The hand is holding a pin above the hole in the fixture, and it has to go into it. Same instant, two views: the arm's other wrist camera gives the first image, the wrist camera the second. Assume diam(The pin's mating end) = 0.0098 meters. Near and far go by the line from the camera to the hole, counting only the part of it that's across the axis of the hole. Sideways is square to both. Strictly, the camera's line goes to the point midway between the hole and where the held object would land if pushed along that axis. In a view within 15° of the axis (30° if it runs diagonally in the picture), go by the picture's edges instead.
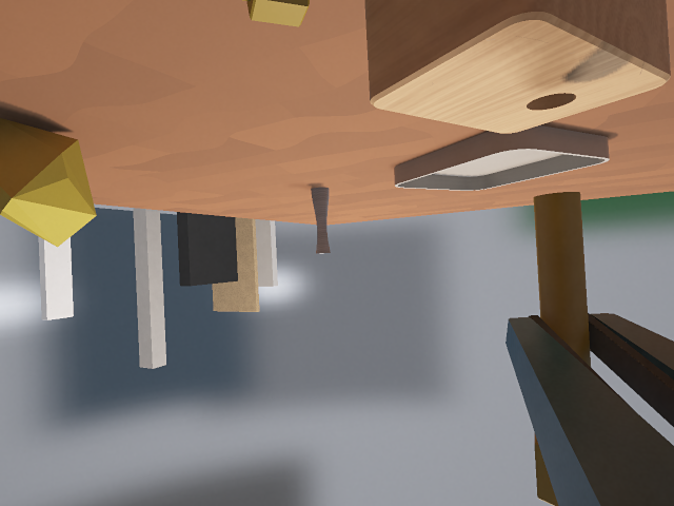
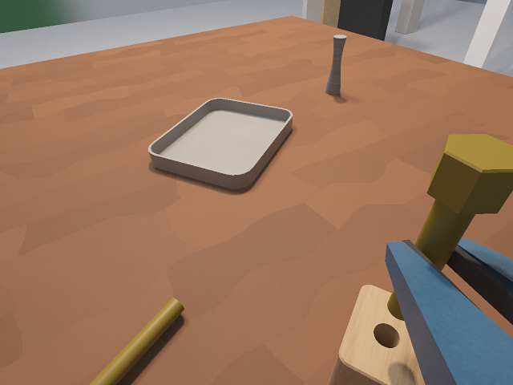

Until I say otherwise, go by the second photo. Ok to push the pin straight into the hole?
Yes. It's lined up and straight, so push it straight in.
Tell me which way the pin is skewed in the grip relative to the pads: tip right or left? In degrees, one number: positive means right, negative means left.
0
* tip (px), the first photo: [556, 195]
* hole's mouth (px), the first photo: [550, 102]
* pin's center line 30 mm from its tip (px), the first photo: [564, 322]
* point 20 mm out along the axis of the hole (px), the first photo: [555, 186]
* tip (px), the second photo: [401, 308]
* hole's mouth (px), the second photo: [386, 335]
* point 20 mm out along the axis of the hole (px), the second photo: [399, 311]
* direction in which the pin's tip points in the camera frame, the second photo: [0.03, 0.76, 0.65]
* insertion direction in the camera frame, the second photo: [0.03, 0.76, 0.65]
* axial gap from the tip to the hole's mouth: 22.1 mm
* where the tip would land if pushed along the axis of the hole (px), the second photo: [386, 335]
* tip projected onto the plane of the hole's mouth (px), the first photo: [550, 101]
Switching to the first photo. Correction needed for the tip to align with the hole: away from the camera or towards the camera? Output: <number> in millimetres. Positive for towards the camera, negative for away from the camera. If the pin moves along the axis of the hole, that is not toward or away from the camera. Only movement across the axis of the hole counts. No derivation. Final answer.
-0.1
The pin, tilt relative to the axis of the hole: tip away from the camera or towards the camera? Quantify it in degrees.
0°
